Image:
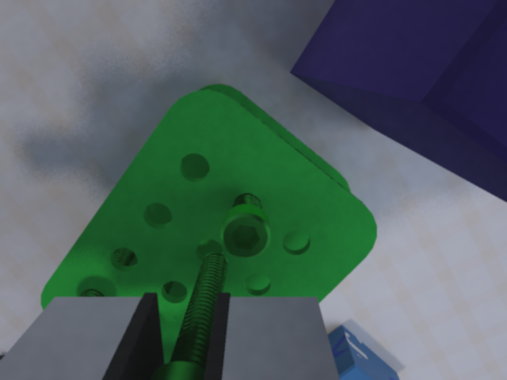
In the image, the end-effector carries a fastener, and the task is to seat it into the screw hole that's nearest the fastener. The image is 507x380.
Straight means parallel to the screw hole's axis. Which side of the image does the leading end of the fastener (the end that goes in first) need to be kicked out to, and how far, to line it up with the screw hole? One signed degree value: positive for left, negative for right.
2°
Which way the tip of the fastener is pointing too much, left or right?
It points too much to the right.
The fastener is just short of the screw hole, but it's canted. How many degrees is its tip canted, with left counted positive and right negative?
-2°
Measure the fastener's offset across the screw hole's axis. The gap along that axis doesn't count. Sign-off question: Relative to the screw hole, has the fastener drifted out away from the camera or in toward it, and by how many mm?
Out away from the camera, 1.7 mm
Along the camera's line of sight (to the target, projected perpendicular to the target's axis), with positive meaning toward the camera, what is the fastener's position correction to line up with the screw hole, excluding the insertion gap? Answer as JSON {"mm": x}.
{"mm": 1.7}
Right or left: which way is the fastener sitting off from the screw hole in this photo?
right
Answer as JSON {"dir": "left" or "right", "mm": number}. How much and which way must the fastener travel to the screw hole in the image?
{"dir": "left", "mm": 2.0}
